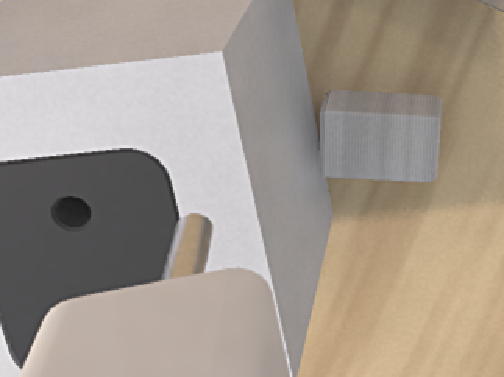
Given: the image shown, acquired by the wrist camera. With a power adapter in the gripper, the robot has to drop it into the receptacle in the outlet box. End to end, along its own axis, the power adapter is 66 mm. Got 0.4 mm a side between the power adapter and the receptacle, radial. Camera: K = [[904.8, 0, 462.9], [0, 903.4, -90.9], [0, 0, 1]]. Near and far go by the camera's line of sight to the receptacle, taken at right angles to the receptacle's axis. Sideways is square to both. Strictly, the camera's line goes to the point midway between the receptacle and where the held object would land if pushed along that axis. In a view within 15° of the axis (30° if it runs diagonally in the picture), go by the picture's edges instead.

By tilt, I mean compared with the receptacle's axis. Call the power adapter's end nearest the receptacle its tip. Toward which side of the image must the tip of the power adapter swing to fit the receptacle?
Right
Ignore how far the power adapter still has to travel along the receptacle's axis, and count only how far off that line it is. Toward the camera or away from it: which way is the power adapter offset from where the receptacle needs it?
Toward
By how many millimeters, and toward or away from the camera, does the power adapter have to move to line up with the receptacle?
22.2 mm away from the camera.
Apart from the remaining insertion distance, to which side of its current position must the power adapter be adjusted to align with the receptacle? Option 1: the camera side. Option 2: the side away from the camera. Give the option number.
2
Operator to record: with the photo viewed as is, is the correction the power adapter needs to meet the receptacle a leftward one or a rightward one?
Leftward
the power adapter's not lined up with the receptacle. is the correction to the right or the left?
to the left
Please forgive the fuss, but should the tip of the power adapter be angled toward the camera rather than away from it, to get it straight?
Yes
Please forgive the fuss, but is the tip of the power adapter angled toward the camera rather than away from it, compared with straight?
No
